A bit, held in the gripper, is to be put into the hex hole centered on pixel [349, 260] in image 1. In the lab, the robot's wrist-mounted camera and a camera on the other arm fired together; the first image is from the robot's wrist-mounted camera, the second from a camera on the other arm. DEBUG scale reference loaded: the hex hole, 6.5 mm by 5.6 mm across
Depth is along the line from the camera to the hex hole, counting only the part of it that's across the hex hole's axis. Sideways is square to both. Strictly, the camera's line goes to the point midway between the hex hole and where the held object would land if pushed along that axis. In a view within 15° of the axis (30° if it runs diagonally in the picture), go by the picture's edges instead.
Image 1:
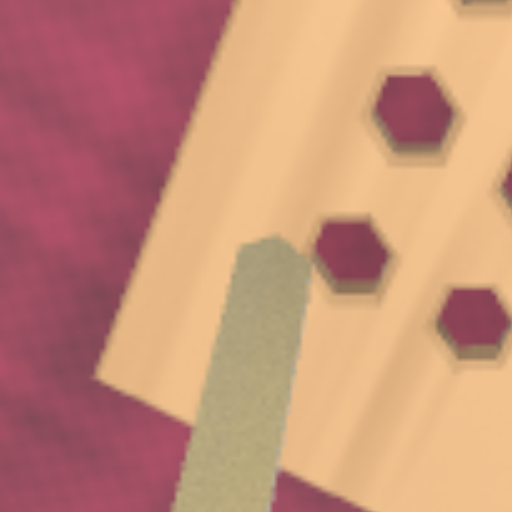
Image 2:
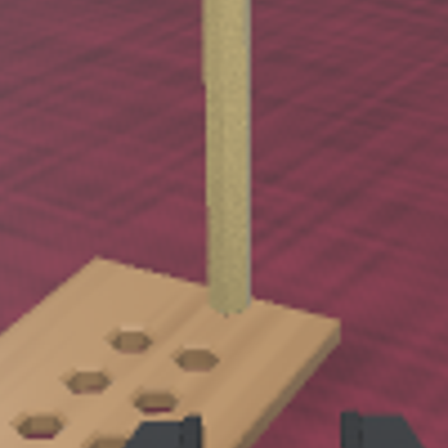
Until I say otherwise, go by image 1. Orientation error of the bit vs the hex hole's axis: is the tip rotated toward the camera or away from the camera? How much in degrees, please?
Toward, 2°
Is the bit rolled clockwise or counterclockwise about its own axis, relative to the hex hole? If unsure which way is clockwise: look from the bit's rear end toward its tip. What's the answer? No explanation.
Counterclockwise
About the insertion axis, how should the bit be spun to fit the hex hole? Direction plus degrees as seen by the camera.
CW 15°
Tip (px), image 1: [274, 273]
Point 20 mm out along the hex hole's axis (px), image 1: [328, 359]
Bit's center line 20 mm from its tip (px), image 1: [248, 394]
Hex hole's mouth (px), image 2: [197, 356]
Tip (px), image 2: [230, 306]
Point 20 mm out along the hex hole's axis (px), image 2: [196, 233]
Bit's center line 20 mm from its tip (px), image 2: [228, 173]
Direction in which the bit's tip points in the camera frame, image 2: [-0.02, 0.89, 0.45]
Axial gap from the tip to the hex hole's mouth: 9.7 mm
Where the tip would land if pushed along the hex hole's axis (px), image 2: [229, 365]
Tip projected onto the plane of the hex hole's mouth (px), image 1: [287, 228]
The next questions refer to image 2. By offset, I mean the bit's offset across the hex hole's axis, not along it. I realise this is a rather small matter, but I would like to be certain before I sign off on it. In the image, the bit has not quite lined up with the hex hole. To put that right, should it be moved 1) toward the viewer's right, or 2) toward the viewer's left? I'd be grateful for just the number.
2
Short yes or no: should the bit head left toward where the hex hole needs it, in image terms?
Yes
